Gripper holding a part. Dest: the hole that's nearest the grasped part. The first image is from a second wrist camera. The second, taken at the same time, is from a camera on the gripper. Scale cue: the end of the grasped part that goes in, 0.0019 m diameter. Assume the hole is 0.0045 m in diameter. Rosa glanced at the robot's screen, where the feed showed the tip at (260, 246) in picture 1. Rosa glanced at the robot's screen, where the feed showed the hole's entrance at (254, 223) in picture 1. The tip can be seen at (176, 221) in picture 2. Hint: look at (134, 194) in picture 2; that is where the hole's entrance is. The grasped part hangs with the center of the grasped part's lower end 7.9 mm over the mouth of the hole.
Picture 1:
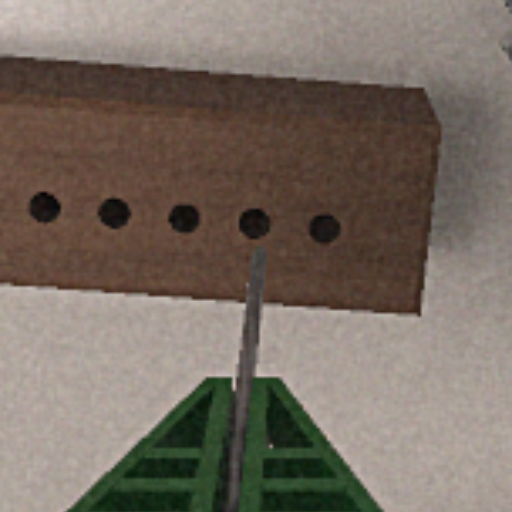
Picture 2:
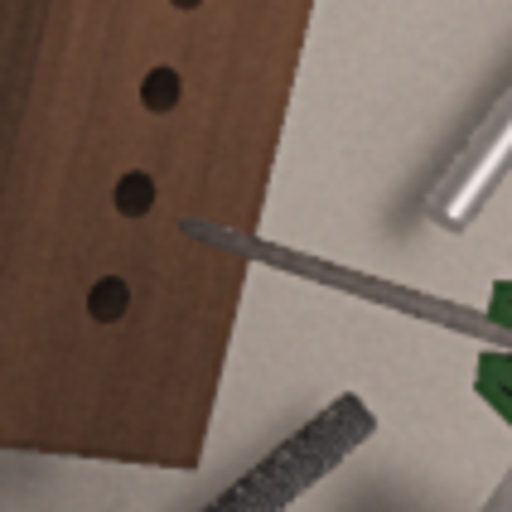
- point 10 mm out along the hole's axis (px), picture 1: (251, 248)
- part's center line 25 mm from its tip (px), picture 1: (251, 324)
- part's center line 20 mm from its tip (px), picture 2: (318, 270)
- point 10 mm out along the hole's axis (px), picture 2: (196, 215)
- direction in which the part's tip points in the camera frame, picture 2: [-0.51, -0.10, 0.86]
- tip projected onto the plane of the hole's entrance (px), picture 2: (128, 205)
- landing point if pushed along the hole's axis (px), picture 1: (262, 226)

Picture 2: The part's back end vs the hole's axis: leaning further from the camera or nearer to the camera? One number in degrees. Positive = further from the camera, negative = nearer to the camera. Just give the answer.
-0.1

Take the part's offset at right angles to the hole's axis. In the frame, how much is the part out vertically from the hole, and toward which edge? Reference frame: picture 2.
1 mm, toward the bottom edge

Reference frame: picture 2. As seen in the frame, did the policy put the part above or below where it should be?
Below
